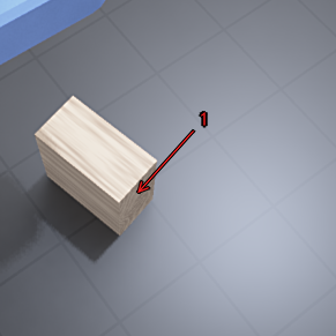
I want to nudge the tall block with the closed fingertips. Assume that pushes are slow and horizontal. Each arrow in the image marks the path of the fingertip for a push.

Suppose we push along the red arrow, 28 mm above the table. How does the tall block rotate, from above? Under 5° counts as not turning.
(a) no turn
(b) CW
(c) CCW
b
